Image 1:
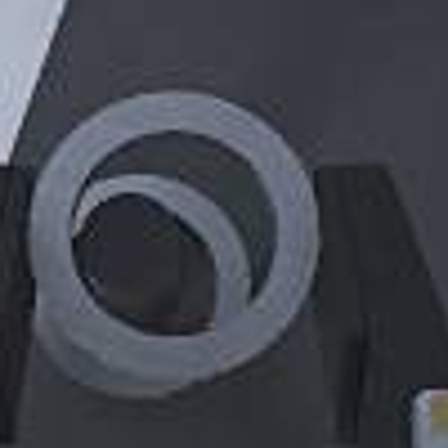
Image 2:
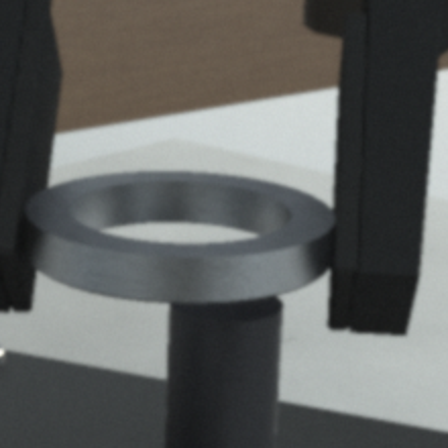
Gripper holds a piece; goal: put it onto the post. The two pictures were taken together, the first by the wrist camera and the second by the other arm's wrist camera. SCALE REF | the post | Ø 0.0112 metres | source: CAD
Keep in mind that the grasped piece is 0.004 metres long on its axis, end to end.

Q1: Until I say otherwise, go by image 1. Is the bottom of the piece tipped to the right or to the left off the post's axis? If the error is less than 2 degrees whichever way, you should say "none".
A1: none

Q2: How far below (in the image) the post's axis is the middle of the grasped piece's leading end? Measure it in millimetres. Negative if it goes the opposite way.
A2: 0

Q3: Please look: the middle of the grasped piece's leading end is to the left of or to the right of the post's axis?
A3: Right

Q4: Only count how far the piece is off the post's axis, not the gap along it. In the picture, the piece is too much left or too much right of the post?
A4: Too much right

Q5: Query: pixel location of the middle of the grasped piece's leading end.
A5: [173, 239]

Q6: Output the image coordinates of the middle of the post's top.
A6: [129, 243]

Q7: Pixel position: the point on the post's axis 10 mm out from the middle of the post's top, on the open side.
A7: [126, 225]

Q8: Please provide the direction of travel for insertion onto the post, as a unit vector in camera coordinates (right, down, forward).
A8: [0.00, 0.22, 0.97]

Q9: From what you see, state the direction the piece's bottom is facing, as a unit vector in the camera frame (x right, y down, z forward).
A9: [0.00, 0.22, 0.97]

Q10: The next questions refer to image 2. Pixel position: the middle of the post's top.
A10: [226, 302]

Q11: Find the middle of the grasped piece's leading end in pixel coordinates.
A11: [179, 254]

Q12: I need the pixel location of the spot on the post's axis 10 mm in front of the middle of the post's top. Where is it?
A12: [230, 203]

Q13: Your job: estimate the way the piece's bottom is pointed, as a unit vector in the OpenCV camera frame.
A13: [-0.04, 0.94, 0.33]

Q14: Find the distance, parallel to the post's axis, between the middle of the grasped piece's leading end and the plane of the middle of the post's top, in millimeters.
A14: 4 mm

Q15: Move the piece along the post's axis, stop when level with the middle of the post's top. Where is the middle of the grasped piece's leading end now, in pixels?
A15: [177, 297]

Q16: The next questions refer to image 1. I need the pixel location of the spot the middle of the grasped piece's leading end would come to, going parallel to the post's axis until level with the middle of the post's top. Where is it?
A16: [173, 247]
